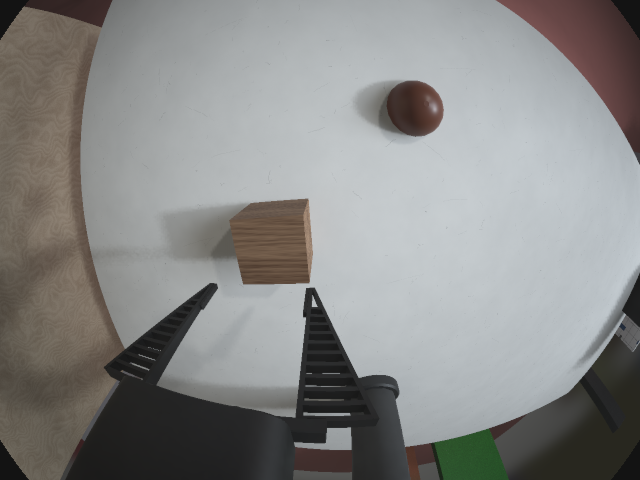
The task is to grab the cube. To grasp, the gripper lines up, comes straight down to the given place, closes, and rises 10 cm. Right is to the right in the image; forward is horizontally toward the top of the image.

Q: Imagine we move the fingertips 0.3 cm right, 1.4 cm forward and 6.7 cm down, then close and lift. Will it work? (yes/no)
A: yes

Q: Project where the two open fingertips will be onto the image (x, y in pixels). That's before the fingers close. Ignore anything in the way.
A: (246, 233) and (314, 233)

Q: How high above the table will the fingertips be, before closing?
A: 1.6 cm
